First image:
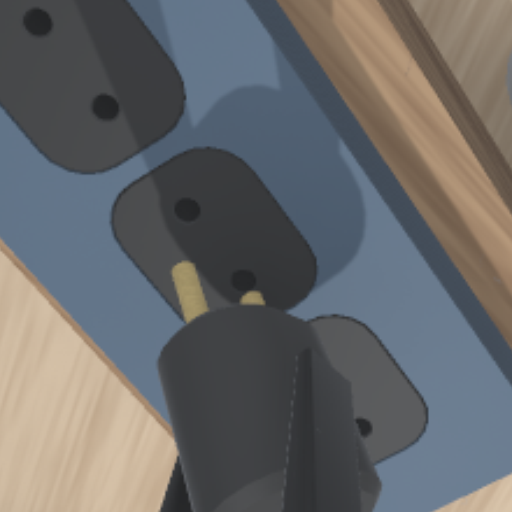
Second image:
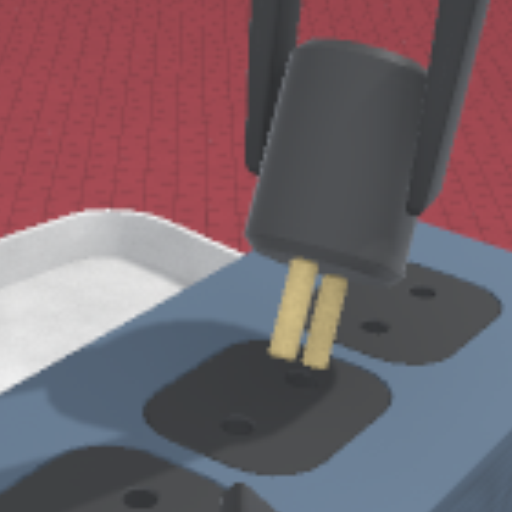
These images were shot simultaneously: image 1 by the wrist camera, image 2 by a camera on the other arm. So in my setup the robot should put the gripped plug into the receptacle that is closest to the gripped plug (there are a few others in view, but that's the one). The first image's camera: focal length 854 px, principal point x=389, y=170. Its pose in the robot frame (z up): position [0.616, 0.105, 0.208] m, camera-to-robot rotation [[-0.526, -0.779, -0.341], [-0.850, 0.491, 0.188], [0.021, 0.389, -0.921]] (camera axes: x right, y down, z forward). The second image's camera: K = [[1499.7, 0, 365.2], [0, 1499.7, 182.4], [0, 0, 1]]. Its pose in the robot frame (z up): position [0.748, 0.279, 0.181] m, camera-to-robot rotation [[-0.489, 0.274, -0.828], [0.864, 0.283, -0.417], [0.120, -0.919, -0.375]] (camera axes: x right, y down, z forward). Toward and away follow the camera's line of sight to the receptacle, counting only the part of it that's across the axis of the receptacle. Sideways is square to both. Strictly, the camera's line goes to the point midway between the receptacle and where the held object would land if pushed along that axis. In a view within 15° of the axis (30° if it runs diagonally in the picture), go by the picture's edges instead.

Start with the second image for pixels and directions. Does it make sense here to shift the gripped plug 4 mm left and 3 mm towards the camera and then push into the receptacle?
No. Swing the gripped plug's back end 8° left and 30° towards the camera, pivoting on its tip. Twist it 10° clockwise, as seen from its back end. Then make that move, and guide it straight in.

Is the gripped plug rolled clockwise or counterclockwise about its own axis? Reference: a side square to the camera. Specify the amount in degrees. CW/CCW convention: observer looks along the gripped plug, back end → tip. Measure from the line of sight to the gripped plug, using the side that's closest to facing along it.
17° clockwise
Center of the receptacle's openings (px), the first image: x=215, y=247
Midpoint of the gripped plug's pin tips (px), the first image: x=217, y=283
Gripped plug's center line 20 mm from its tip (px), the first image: x=245, y=365
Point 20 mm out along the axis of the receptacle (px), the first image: x=196, y=300
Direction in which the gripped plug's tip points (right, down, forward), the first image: [-0.38, -0.66, 0.65]
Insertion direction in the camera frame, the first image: [-0.02, -0.39, 0.92]
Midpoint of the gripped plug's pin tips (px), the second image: x=298, y=362
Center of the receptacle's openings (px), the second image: x=270, y=401
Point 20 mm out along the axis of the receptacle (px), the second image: x=283, y=291
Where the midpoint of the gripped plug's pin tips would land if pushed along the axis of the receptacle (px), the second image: x=294, y=393
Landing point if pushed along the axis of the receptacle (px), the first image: x=222, y=268

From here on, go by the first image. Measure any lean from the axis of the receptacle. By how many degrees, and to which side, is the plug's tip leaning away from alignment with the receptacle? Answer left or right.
28 degrees, left

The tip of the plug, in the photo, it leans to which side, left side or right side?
left
